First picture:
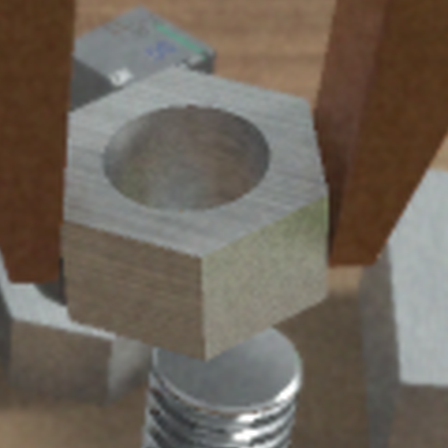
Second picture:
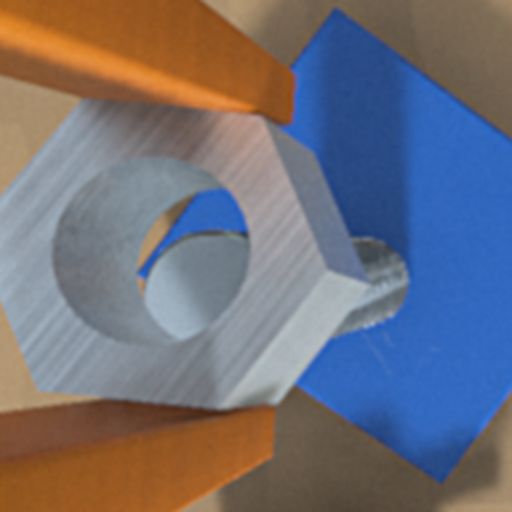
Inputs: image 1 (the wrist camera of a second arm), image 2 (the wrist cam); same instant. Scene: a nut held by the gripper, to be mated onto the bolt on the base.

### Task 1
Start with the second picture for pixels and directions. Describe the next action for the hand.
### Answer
Tilt the nut's rear end 8° down in the image, pivoting on its leading end. Move the nut 3.3 mm down in the image and 5.1 mm away from the camera. Then slide it straight on.
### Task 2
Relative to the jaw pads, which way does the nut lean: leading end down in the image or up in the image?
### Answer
Down
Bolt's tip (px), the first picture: (227, 358)
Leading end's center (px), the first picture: (190, 262)
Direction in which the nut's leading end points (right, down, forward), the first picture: [0.05, 0.70, 0.71]
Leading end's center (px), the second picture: (222, 268)
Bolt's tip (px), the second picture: (213, 300)
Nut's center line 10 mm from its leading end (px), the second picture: (172, 256)
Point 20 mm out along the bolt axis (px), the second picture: (114, 312)
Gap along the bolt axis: 9.2 mm
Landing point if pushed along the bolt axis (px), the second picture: (257, 266)
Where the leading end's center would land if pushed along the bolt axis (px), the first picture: (182, 330)
